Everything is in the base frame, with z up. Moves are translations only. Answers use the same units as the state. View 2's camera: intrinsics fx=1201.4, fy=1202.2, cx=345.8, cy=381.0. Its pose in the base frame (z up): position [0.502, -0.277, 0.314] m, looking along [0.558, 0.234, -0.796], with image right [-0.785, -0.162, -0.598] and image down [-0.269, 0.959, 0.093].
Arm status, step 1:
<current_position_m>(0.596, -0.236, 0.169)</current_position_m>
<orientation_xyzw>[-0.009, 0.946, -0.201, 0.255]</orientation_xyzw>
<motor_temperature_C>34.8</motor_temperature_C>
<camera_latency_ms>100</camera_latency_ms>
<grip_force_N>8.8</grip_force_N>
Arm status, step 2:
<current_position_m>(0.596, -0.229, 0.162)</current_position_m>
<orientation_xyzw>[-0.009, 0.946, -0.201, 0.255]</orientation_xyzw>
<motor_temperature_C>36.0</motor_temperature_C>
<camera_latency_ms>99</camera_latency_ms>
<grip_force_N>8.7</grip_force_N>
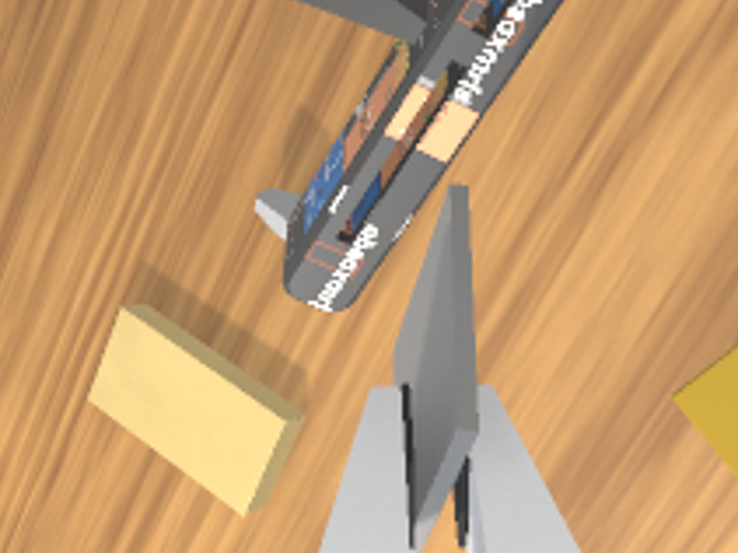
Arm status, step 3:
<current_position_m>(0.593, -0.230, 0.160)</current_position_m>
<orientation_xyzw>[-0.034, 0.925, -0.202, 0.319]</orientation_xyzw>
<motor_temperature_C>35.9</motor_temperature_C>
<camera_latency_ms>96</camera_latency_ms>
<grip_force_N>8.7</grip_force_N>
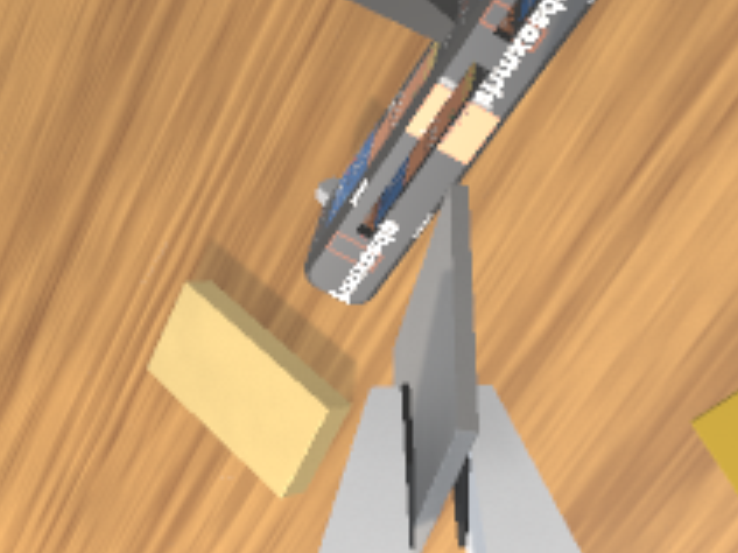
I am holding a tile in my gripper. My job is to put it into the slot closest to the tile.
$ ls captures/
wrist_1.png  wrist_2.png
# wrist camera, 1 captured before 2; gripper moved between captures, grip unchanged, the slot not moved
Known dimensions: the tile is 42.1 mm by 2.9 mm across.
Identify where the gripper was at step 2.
(0.596, -0.229, 0.162)
